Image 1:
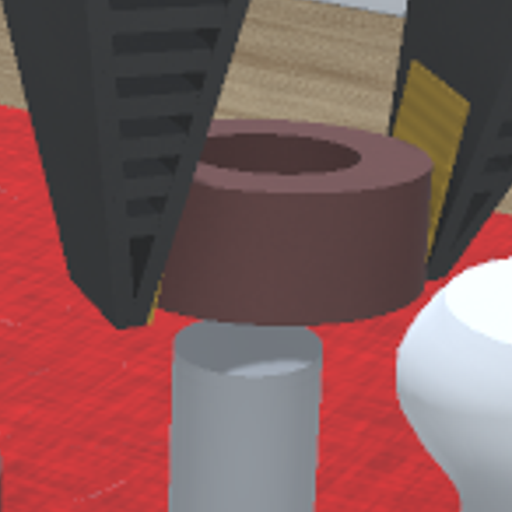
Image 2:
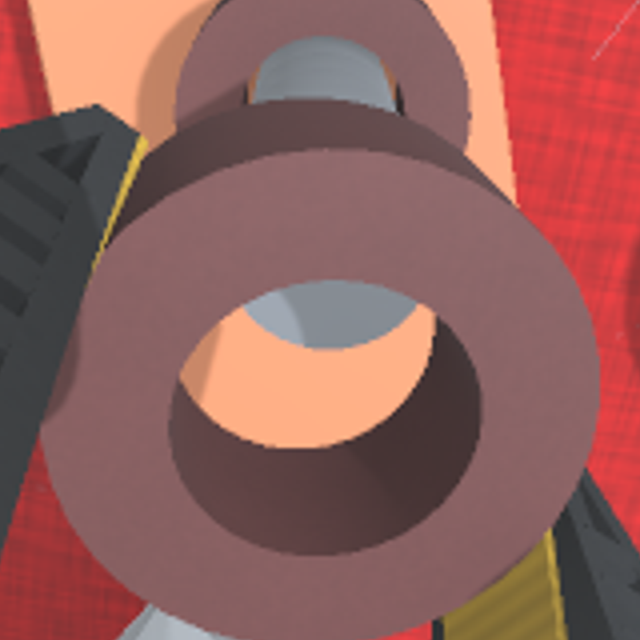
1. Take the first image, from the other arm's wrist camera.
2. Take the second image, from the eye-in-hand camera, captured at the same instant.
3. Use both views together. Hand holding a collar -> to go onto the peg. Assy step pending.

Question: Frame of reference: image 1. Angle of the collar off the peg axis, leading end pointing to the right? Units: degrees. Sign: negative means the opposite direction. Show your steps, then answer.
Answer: Leading end at [267, 279]
10 mm back along its center line: [270, 198]
If it were straight, that would be at [270, 201]
The difference has a component of 0.4 px to the right
At about 8.42 px/mm, that's 0.4 / 8.42 = 0.0 mm
Its back end leans asin(0.0 / 10) = 0° that way
Final answer: 0
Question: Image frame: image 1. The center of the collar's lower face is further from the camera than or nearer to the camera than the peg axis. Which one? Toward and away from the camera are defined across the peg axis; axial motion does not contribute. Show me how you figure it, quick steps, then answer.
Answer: Image 1: leading end at [267, 279], peg at [248, 344]
Image 2: leading end at [303, 333], peg at [329, 255]
Let g be the gap along the axis, d the offset away from image 1's camera, and s the offset to the right in image 1
s ≈ 1.9 mm
In image 1 it looks 8.0 mm out along the axis: 0.91 g + 0.41 d = 8.0
In image 2 it looks -2.4 mm across the axis (right is positive): 0.97 d + 0.24 s = -2.4
Solving: g = 10.1 mm, d = -2.9 mm
Final answer: nearer
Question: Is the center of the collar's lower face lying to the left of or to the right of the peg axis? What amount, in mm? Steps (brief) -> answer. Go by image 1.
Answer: Leading end at [267, 279], peg at [248, 344]
Gap along the axis ≈ 10.1 mm
Pushed straight on, it lands at [263, 355]
Its miss has a component of 15.6 px to the right
Scale that way ≈ 8.18 px/mm
Offset = 15.6 / 8.18 = 1.9 mm
Final answer: right, 1.9 mm
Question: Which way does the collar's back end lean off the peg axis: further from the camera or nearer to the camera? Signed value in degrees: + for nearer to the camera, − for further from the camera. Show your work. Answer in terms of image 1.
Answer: If it were straight, the collar would be seen about 68° from end-on
It's seen about 74° from end-on
Its back end leans 74 - 68 = 6° further from the camera, so its leading end points nearer to the camera
Final answer: -6
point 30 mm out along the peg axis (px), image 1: [258, 113]
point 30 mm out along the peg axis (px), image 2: [339, 432]
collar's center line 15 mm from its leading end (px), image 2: [326, 423]
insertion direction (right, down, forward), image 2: [-0.08, -0.29, 0.95]
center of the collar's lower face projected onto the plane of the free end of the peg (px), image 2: [303, 283]
